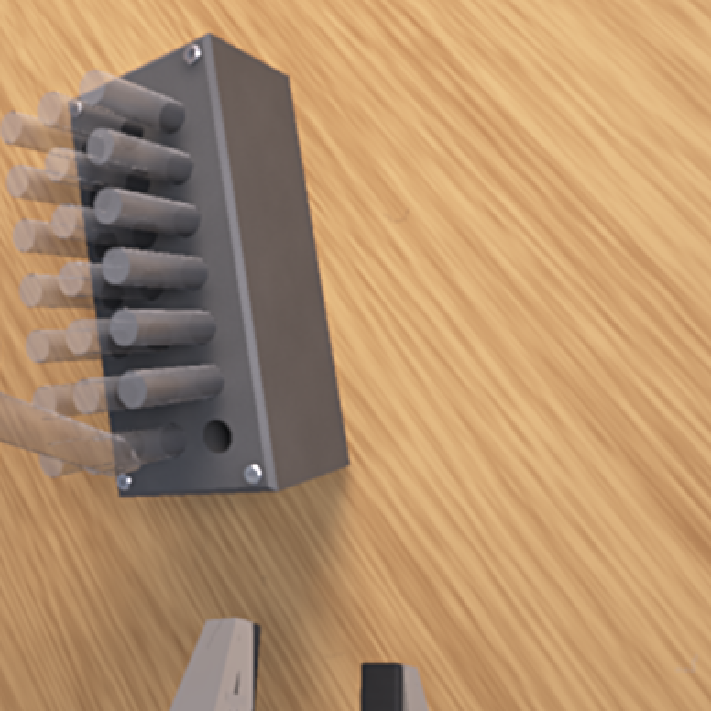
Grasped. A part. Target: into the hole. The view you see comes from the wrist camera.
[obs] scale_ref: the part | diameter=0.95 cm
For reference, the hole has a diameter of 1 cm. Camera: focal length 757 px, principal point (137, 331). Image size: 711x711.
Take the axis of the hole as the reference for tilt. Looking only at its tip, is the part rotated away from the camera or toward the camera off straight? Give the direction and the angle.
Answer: Away from the camera, 5.6°

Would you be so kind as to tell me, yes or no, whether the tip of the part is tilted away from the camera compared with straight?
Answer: Yes

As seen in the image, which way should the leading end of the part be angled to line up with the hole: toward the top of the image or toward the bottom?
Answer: top

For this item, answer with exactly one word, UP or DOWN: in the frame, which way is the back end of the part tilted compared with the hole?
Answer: UP

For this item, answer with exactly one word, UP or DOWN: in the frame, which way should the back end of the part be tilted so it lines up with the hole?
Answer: DOWN

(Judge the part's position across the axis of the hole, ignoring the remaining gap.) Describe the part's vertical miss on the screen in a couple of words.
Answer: Too far down
